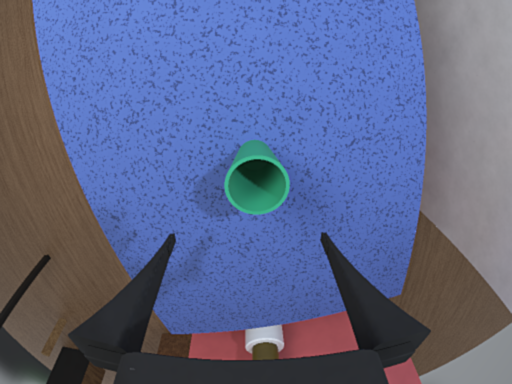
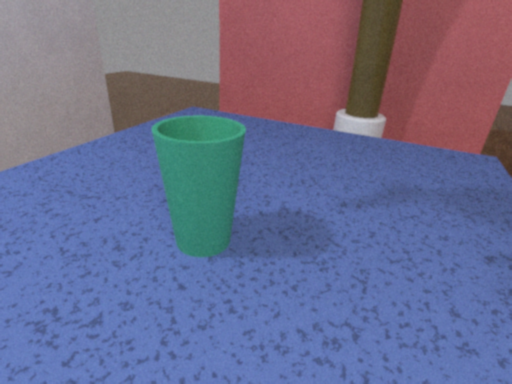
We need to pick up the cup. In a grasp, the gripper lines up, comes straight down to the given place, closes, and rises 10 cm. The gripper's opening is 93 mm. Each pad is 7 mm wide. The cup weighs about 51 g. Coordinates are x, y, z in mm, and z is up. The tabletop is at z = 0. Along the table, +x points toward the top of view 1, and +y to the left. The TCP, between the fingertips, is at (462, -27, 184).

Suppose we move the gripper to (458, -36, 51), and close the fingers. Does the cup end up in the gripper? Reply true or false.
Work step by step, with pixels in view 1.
Open fingertips: (213, 167) and (297, 167)
Their height above the table: 51 mm
Way in: clear.
The fingers overlap it by 43 mm from their tips.
Width at the pads: 59 mm
Once gripped, the pads press on it head-on.
Weight: about 51 g
Center of mass: (255, 168), 4 mm horizontally from the middle of where it's gripped
The pads can hold that.
Answer: true

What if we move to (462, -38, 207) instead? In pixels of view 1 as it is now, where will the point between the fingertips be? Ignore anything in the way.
(267, 262)

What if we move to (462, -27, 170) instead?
(248, 225)

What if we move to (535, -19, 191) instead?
(229, 119)

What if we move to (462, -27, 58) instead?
(247, 166)
